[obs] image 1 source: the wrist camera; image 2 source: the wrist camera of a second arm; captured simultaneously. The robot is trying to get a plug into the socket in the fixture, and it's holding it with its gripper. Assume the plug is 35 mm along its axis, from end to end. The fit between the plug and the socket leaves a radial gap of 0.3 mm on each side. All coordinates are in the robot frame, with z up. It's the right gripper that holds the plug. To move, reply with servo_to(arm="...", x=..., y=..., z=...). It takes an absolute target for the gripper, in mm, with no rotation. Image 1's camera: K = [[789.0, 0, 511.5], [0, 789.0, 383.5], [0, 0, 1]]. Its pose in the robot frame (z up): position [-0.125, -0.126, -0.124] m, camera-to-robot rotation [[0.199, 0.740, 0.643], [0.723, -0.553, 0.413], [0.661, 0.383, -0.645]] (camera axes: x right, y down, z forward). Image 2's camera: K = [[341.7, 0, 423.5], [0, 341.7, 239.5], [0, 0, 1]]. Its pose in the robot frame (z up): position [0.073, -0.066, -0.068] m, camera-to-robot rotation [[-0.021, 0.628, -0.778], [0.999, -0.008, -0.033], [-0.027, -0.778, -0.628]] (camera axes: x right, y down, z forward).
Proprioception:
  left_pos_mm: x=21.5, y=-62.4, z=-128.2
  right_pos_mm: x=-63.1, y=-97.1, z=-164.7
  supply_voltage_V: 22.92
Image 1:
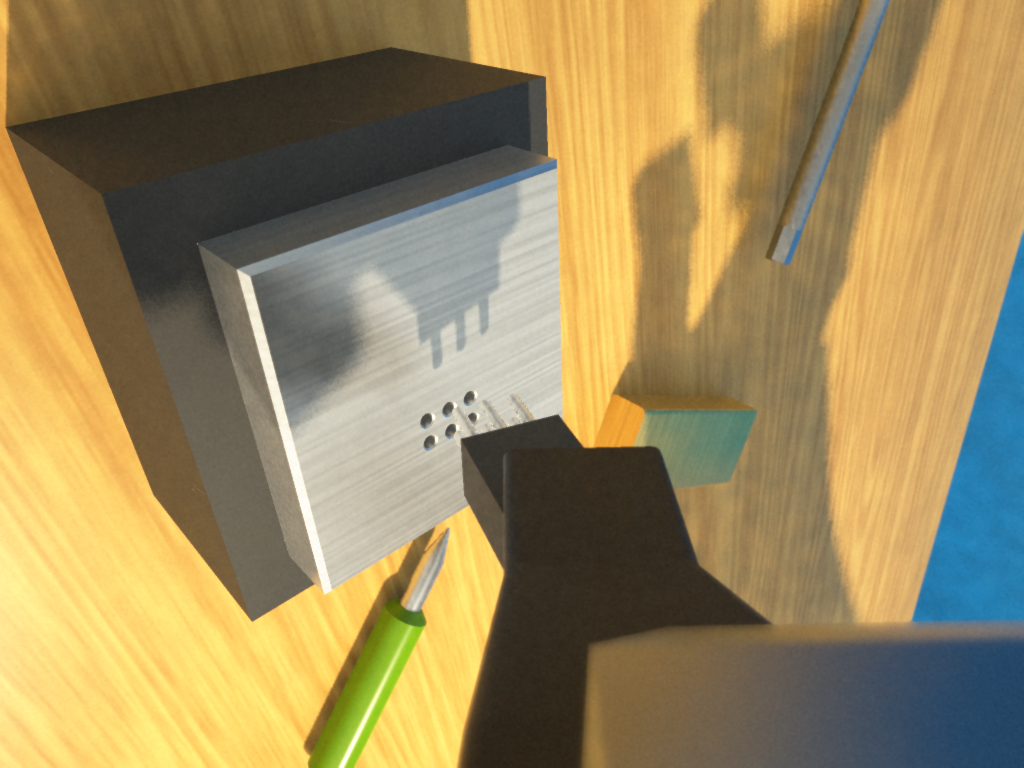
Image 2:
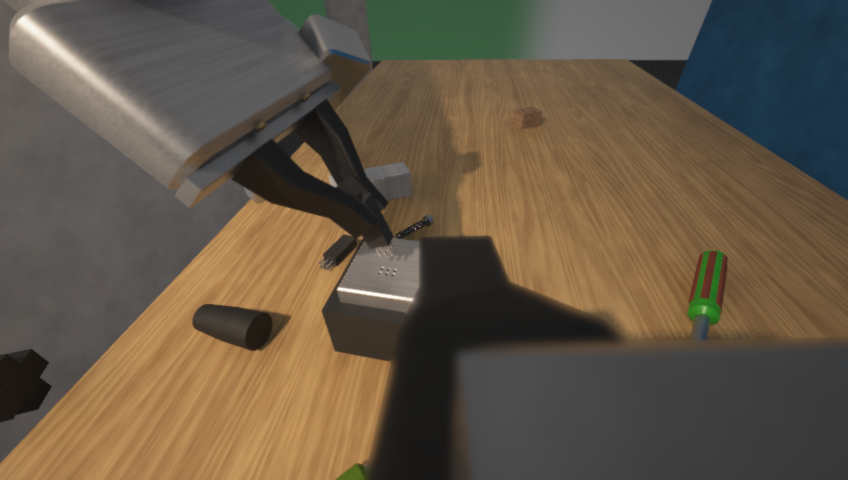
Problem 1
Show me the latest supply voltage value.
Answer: 22.92 V
